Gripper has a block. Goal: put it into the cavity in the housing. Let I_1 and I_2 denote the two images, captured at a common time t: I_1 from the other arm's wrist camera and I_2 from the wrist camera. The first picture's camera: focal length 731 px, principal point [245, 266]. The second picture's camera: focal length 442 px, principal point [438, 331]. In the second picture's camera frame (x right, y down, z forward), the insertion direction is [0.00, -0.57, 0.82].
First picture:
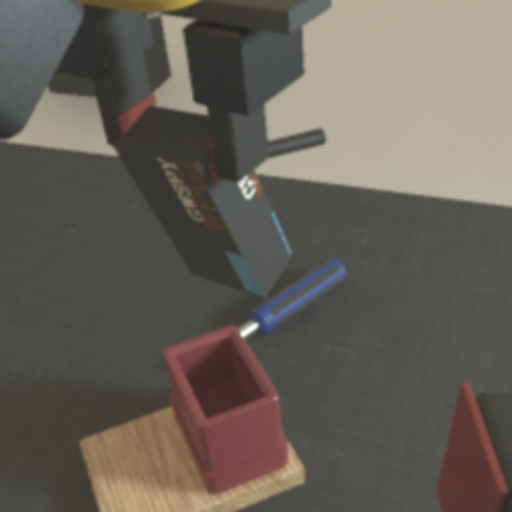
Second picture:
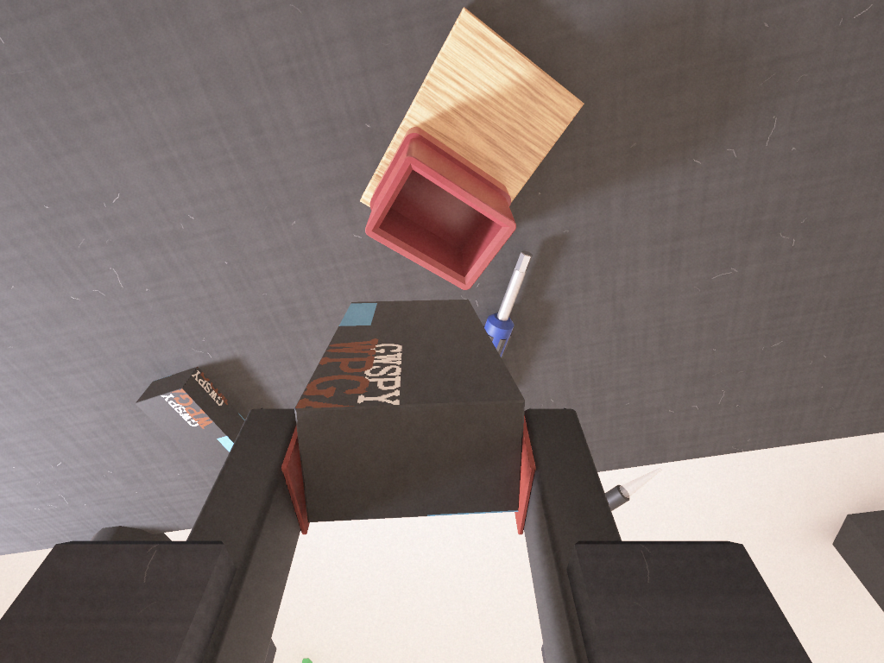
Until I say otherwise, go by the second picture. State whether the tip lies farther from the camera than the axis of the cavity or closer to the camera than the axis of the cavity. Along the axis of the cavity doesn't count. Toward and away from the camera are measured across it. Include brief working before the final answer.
The second picture: tip at [411, 333], cavity at [440, 229]
The first picture: tip at [241, 266], cavity at [218, 372]
Let g be the gap along the axis, d the offset away from the second picture's camera, and s the offset to the right in the second picture
s ≈ -8.8 mm
In the second picture it looks 32.4 mm out along the axis: 0.37 g + 0.93 d + 0.06 s = 32.4
In the first picture it looks 39.7 mm out along the axis: 0.7 g + 0.48 d + 0.52 s = 39.7
Solving: g = 53.6 mm, d = 14.1 mm
So: Farther

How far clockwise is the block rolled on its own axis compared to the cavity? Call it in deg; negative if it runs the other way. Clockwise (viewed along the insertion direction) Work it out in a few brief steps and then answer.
Across its tip, its midline runs from [354, 334] to [467, 331]
Matched to the cavity, that would run from [361, 304] to [459, 360]
So it's rolled about 32° counterclockwise
So: -32

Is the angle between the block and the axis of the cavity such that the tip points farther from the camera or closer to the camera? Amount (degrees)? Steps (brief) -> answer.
If it were straight, the block would be seen about 35° from end-on
It's seen about 17° from end-on
Its back end leans 35 - 17 = 18° closer to the camera, so its tip points farther from the camera
So: Farther, 18 deg

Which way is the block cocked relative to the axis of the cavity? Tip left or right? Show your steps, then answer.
Tip at [411, 333]
50 mm back along its center line: [412, 403]
If it were straight, that would be at [400, 458]
The difference has a component of 10.6 px right
At about 4.54 px/mm, that's 10.6 / 4.54 = 2.3 mm
Its back end leans asin(2.3 / 50) = 3° that way, so its tip points left
So: Left

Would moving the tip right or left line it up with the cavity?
Right

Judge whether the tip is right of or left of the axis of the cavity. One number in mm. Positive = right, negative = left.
-8.8
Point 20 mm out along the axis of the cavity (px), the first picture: [212, 339]
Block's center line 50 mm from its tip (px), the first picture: [195, 179]
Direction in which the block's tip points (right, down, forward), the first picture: [0.32, 0.60, 0.73]
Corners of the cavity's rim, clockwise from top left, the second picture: [412, 170], [502, 228], [464, 279], [378, 229]
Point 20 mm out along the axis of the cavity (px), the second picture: [440, 249]
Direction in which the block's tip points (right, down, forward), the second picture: [-0.06, -0.30, 0.95]
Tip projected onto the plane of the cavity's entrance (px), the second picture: [417, 260]
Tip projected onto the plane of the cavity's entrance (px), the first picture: [253, 360]

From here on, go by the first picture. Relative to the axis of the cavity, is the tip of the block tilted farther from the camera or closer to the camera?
Farther

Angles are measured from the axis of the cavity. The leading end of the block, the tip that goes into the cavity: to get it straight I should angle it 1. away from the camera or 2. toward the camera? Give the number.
2

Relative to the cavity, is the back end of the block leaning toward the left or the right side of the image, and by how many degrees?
Toward the left side, 14 degrees

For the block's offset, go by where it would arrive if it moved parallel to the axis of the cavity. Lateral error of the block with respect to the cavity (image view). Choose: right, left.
Right

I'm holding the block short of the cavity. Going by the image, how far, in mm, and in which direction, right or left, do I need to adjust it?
16.3 mm, left
